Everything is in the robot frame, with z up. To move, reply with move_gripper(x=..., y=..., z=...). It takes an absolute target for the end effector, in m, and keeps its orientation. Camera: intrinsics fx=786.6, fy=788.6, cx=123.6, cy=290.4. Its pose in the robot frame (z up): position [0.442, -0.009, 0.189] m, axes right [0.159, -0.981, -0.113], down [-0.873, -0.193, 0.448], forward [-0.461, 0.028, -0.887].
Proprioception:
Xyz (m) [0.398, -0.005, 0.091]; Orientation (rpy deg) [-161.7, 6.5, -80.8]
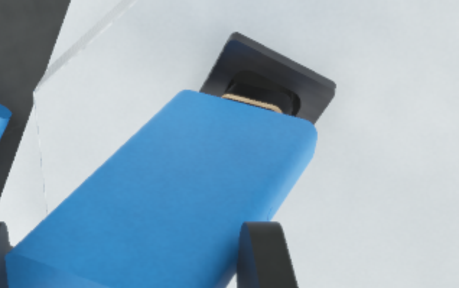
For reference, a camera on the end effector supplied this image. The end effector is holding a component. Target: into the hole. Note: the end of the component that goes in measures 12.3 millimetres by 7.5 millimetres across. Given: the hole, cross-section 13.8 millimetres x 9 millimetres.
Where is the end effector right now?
[0.398, -0.005, 0.091]

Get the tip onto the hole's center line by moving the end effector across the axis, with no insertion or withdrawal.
move_gripper(x=0.398, y=-0.005, z=0.091)
